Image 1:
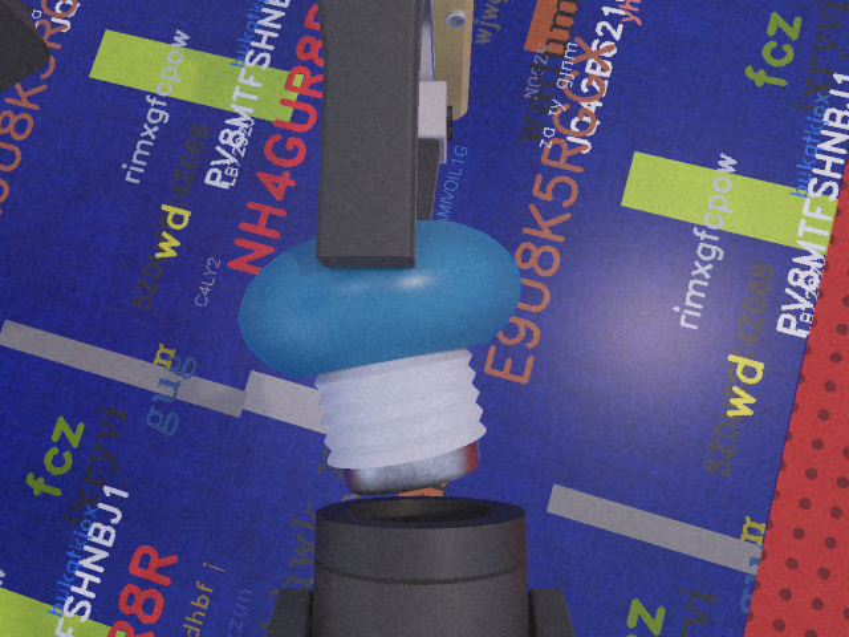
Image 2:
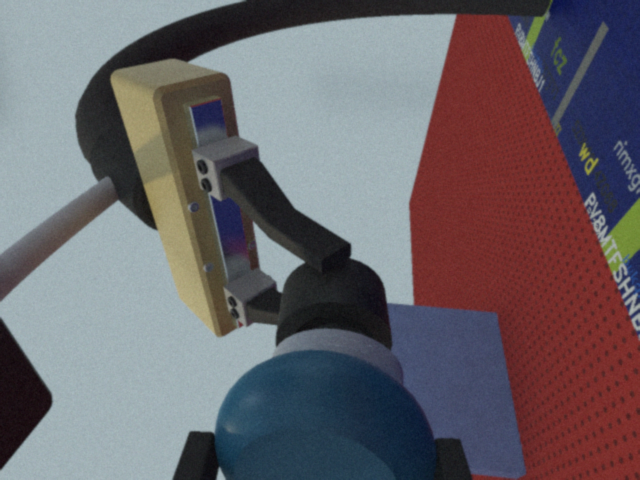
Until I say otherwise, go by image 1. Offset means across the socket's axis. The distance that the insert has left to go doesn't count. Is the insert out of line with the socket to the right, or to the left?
left
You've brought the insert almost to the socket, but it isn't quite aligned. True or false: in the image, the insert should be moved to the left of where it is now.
False
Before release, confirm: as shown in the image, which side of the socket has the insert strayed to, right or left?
Left
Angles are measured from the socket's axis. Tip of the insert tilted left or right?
Right
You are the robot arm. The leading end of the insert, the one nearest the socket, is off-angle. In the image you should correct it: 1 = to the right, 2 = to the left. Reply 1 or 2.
2
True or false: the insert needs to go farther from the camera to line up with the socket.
False
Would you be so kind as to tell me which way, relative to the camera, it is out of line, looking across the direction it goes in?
Away from the camera
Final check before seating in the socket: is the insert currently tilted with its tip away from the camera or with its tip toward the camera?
It is tilted with its tip 7° away from the camera.
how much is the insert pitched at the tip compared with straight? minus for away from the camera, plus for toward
-7°
